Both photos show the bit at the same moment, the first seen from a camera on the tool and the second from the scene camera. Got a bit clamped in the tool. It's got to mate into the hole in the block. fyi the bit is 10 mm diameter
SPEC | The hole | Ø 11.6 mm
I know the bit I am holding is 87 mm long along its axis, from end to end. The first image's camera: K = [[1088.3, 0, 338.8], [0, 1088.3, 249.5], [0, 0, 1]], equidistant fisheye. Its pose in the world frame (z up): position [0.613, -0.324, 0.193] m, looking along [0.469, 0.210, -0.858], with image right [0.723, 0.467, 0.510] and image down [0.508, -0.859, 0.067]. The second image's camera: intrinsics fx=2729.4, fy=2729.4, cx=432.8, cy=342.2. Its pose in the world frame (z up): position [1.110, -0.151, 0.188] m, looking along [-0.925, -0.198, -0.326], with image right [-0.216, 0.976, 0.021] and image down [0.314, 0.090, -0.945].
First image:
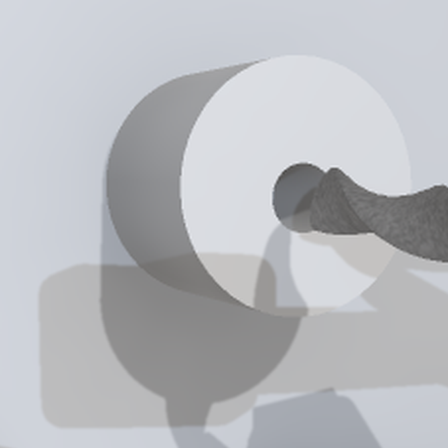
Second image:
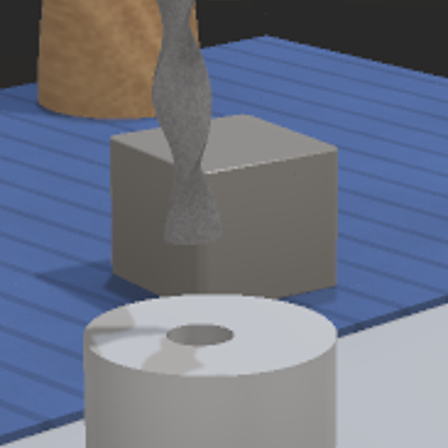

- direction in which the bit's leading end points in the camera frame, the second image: [0.04, 0.91, 0.41]
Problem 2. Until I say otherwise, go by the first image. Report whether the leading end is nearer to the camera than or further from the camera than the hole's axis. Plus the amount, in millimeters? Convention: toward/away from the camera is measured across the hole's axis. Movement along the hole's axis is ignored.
nearer, 4.8 mm
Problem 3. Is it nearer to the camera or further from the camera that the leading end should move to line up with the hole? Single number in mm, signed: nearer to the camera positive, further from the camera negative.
-4.8
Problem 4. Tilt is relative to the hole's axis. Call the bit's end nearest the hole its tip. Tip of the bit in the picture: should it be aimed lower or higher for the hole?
lower
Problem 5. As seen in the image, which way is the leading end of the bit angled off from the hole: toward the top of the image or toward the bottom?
top
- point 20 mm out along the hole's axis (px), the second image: (199, 222)
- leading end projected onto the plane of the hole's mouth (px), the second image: (194, 326)
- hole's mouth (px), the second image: (200, 334)
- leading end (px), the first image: (325, 199)
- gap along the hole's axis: 15.5 mm
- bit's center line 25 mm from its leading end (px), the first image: (429, 221)
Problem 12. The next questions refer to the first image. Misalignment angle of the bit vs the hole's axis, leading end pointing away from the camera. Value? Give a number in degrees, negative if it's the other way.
-4
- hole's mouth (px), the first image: (303, 198)
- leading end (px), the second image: (193, 239)
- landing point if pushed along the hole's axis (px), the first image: (277, 196)
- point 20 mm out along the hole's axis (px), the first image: (368, 201)
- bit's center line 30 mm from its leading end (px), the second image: (179, 71)
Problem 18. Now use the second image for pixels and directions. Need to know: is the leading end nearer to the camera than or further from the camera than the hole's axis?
further
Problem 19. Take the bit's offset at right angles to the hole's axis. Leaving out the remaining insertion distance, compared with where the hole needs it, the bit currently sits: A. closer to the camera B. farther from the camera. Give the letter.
B
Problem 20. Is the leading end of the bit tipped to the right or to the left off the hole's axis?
right
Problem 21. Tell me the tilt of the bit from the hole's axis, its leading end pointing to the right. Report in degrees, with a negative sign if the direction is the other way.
4
